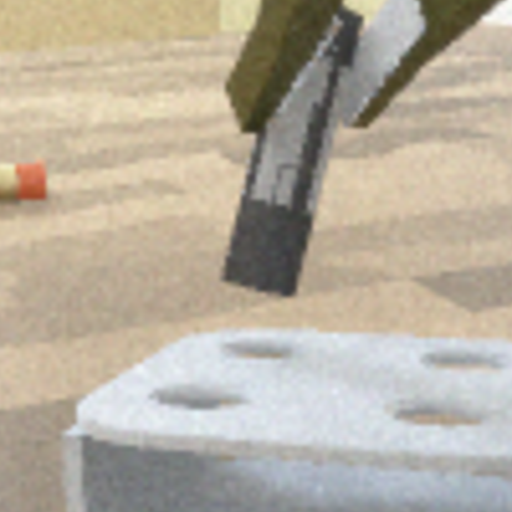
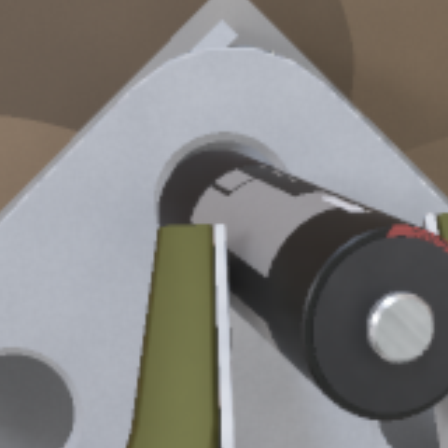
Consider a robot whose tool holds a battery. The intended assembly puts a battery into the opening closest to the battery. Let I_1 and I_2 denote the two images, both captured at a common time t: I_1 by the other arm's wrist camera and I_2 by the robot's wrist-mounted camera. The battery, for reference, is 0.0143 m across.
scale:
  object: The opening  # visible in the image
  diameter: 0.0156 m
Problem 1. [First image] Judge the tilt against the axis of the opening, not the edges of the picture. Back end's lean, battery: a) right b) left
a

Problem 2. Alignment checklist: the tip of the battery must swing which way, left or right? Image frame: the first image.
right

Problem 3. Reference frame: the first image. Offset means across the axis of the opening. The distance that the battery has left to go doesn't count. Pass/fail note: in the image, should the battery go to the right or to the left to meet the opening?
To the right

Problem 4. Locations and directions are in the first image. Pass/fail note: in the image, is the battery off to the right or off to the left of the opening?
Off to the left

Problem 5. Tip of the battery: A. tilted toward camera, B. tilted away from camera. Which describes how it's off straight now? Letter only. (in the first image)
A

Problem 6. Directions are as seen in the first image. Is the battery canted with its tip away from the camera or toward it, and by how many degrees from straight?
Tip toward the camera, 7.6°

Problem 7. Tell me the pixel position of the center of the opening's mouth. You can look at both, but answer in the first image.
(263, 348)

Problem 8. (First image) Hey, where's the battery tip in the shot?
(257, 289)

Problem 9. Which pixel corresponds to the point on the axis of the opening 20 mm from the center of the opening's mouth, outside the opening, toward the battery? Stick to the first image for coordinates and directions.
(265, 240)

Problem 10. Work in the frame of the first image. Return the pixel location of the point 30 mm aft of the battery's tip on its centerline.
(297, 124)

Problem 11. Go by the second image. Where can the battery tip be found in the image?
(216, 209)

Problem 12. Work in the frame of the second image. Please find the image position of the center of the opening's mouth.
(224, 203)

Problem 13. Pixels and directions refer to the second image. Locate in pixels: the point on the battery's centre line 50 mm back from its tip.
(396, 324)

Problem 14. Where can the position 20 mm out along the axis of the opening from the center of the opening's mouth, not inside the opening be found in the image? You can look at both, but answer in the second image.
(224, 232)

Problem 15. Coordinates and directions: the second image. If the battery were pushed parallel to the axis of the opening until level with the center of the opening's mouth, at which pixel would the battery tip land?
(217, 195)

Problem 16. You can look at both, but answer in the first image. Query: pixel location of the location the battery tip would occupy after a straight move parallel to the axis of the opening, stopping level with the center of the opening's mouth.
(256, 348)

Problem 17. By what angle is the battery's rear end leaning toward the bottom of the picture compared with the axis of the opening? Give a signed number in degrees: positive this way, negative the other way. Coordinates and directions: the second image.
0.2
